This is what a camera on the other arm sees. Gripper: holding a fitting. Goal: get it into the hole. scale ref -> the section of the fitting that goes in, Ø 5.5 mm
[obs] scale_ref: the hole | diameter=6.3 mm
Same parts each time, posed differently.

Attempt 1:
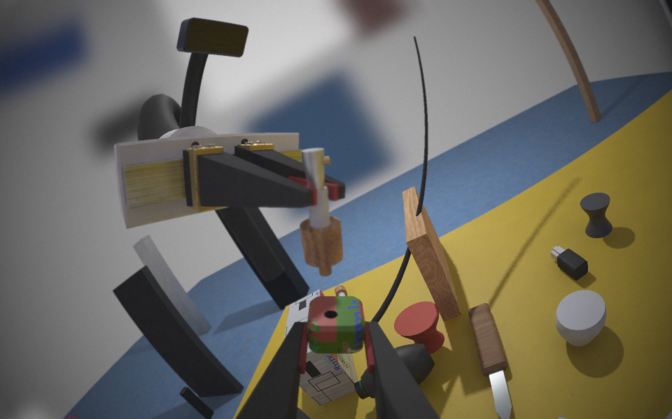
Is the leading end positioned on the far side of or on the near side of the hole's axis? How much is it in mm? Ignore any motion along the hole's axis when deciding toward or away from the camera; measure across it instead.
Far side, 2.6 mm
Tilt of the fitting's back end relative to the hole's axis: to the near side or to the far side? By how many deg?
Near side, 4 degrees
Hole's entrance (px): (330, 314)
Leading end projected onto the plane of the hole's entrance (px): (326, 310)
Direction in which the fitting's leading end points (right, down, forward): [0.08, 0.93, 0.36]

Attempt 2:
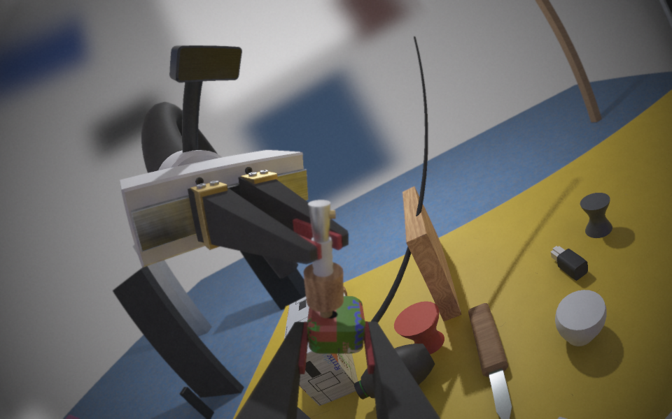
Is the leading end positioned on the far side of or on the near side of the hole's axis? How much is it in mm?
Near side, 0.9 mm
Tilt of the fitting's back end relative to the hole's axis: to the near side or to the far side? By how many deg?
Near side, 2 degrees
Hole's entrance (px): (330, 314)
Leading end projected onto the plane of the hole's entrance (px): (326, 315)
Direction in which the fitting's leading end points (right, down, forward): [0.04, 0.94, 0.33]

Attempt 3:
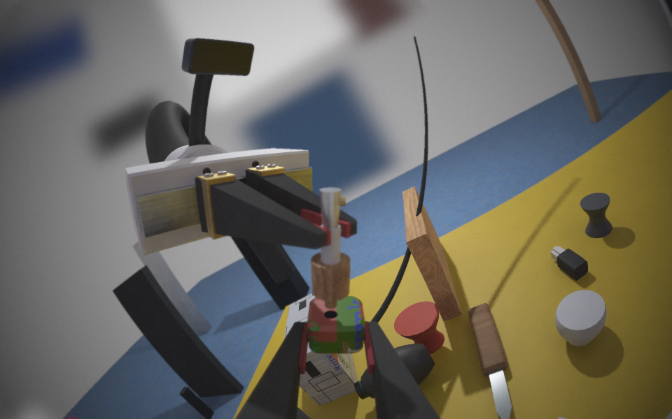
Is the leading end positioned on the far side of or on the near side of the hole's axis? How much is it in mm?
0.0 mm
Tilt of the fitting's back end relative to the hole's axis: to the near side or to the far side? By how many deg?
0 degrees
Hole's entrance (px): (330, 314)
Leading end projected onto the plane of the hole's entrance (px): (330, 314)
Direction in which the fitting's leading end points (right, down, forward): [0.00, 0.95, 0.30]

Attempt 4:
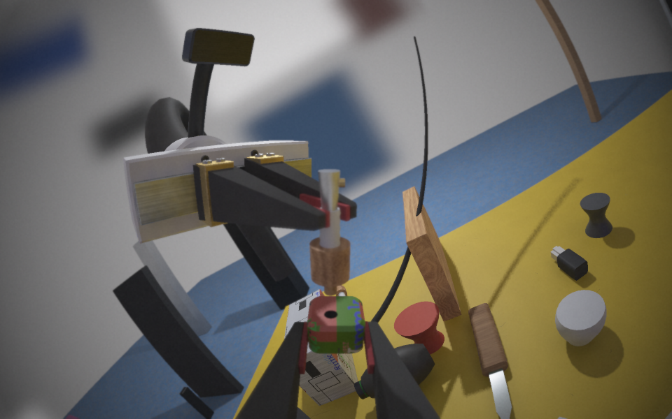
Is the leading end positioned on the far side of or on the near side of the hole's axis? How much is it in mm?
Near side, 0.1 mm
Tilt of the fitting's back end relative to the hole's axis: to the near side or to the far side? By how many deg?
0 degrees
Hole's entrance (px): (330, 314)
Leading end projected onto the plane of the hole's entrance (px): (330, 314)
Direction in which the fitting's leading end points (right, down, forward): [0.01, 0.95, 0.31]

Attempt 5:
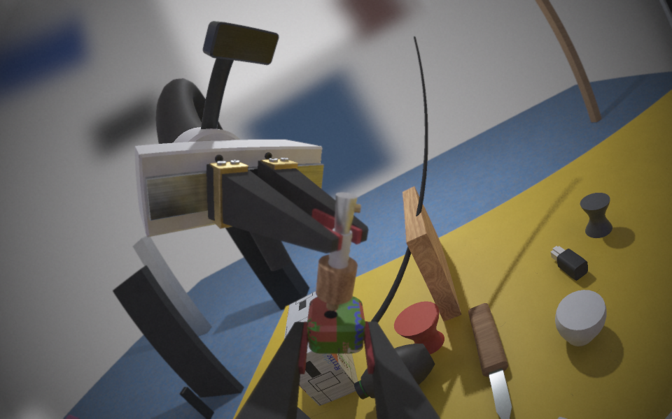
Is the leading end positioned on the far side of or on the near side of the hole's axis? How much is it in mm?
Far side, 1.0 mm
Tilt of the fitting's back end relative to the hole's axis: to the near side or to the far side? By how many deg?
Near side, 2 degrees
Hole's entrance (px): (330, 314)
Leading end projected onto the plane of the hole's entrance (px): (332, 313)
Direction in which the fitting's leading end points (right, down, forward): [-0.10, 0.94, 0.33]

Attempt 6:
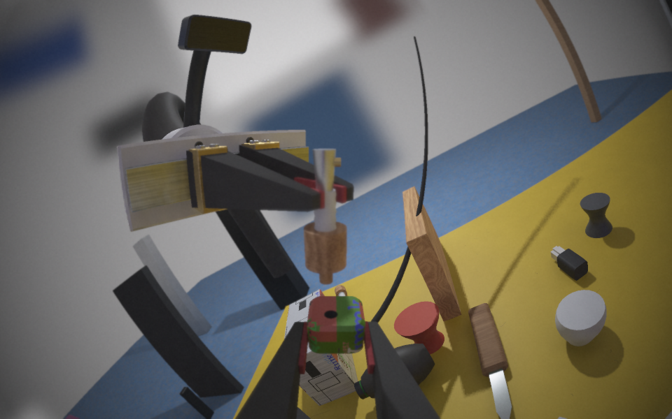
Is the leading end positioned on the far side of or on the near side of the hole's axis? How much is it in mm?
Near side, 4.2 mm
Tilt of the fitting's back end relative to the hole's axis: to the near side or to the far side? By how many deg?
0 degrees
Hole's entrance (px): (330, 314)
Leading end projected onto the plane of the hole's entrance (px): (326, 320)
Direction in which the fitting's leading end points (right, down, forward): [0.01, 0.96, 0.29]

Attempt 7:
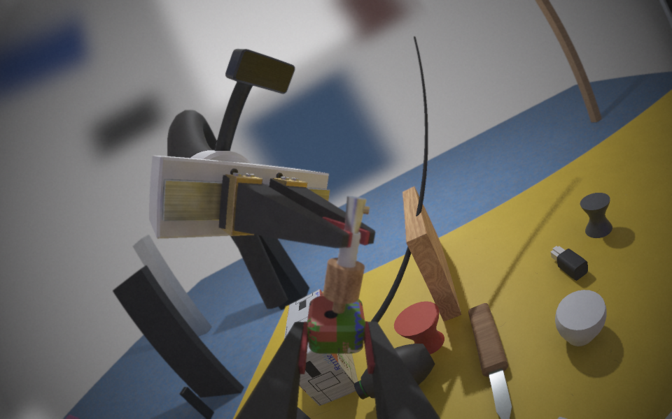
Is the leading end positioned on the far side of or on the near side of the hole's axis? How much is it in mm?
Far side, 1.6 mm
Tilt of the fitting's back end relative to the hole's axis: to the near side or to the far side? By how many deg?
Far side, 9 degrees
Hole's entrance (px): (330, 314)
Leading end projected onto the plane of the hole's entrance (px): (338, 312)
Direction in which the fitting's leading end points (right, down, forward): [-0.14, 0.98, 0.15]

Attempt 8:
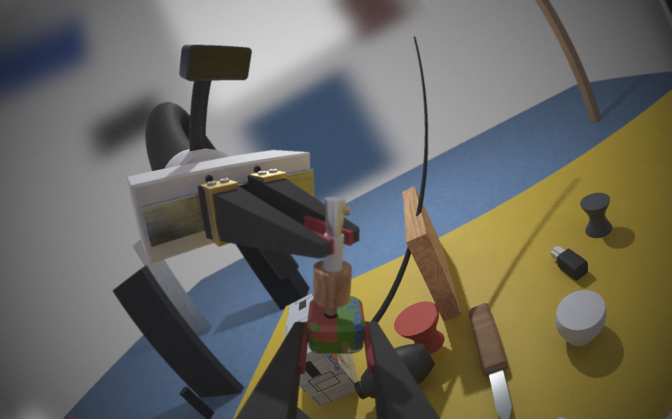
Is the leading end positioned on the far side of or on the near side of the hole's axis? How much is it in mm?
Far side, 0.1 mm
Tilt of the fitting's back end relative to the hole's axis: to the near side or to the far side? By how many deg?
Far side, 2 degrees
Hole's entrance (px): (330, 314)
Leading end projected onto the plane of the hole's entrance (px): (331, 314)
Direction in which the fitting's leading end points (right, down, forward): [-0.03, 0.96, 0.27]
